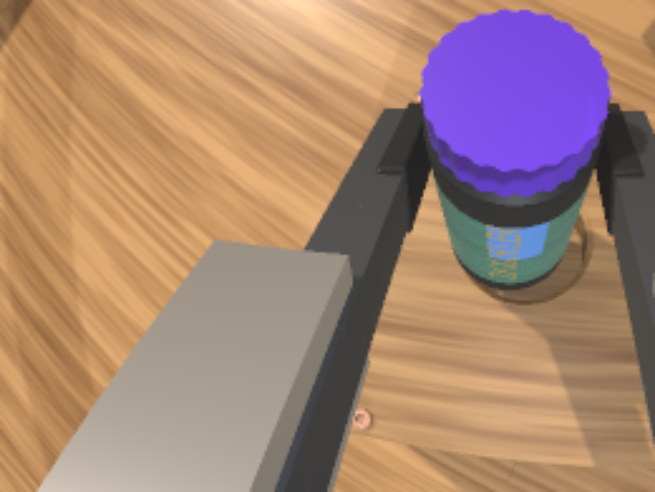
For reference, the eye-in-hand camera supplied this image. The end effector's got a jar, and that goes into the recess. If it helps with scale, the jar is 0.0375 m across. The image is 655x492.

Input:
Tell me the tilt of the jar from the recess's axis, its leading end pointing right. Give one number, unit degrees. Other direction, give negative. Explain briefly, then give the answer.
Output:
Leading end at (509, 236)
50 mm back along its center line: (511, 176)
If it were straight, that would be at (503, 178)
The difference has a component of 8.2 px right
At about 4.04 px/mm, that's 8.2 / 4.04 = 2.0 mm
Its back end leans asin(2.0 / 50) = 2° that way, so its leading end points left
Answer: -2
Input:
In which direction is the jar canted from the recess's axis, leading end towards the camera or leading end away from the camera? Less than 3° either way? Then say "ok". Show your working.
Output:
Leading end at (509, 236)
50 mm back along its center line: (511, 176)
If it were straight, that would be at (503, 178)
The difference has a component of 2.1 px away from the camera
At about 3.7 px/mm, that's 2.1 / 3.7 = 0.6 mm
Its back end leans asin(0.6 / 50) = 1° that way, so its leading end points towards the camera
Answer: ok
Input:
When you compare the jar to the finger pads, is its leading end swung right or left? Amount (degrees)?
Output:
2° left
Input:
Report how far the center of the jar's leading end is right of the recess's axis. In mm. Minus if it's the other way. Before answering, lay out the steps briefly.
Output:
Leading end at (509, 236), recess at (524, 237)
Gap along the axis ≈ 2.9 mm
Pushed straight in, it lands at (509, 238)
Its miss has a component of 15.2 px left
Scale that way ≈ 3.05 px/mm
Offset = 15.2 / 3.05 = 5.0 mm
Answer: -5.0
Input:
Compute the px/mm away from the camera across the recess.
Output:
2.9
